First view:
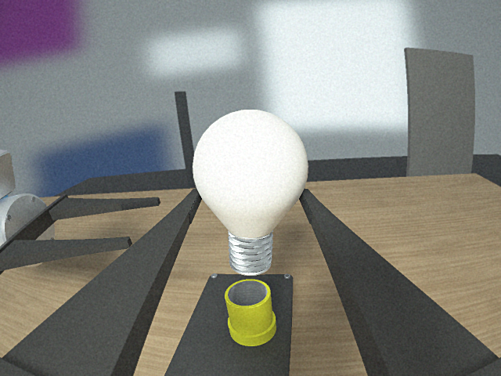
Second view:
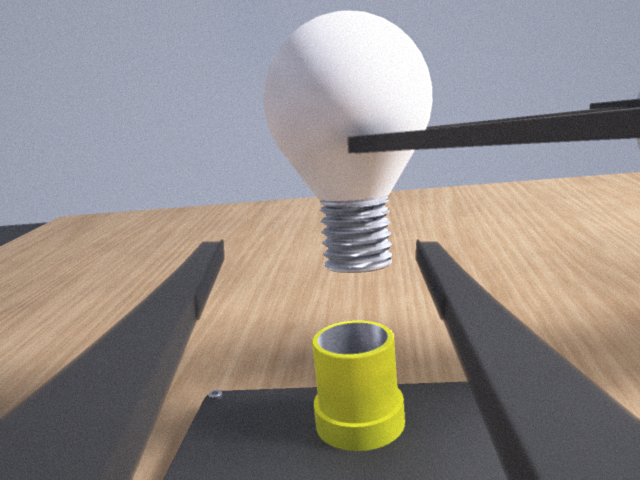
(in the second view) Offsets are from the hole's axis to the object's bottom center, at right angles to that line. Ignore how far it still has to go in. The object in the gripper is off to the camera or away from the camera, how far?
Away from the camera, 5.2 mm.
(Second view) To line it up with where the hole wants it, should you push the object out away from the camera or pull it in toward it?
Pull in
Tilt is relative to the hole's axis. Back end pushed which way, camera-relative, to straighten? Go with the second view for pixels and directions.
Toward the camera.
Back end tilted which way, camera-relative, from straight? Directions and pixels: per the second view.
Away from the camera.
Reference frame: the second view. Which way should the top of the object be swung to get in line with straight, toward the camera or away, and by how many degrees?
Toward the camera, 6°
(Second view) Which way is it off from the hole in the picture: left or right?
Right
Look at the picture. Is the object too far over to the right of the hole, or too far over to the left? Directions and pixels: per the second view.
right
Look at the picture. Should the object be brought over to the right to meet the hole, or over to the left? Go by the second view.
left
